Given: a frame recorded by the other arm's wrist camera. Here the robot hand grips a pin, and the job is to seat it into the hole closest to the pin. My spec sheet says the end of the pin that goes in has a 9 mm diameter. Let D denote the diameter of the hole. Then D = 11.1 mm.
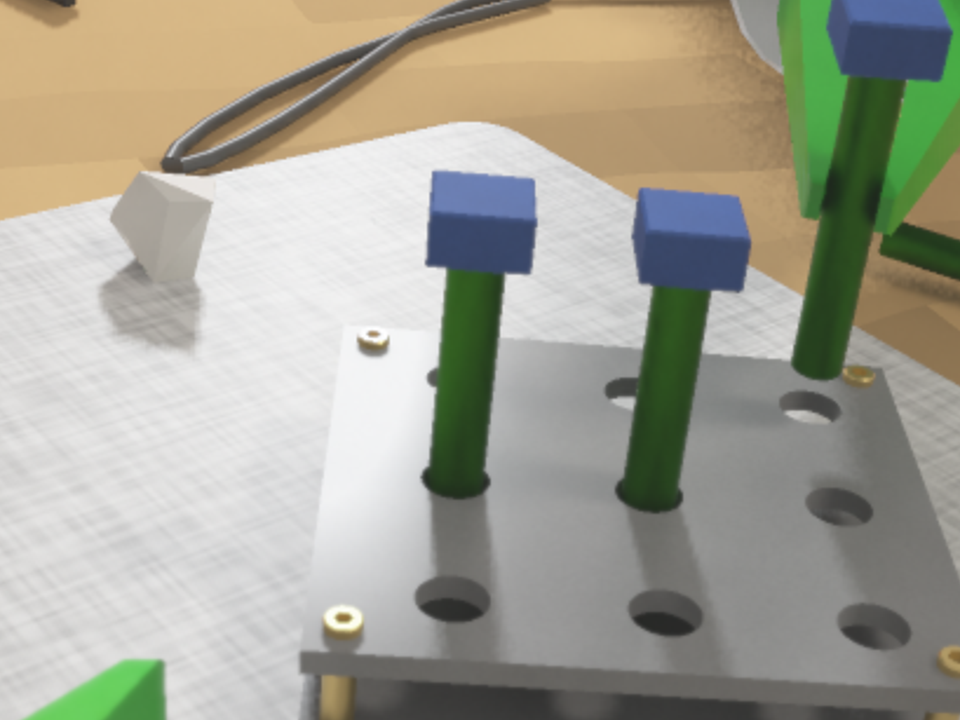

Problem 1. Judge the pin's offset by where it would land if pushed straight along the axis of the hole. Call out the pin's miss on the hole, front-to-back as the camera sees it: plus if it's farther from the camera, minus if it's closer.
-4.7 mm
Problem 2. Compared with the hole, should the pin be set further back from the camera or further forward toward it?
Further back
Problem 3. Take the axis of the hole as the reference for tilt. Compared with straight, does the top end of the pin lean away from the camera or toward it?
toward
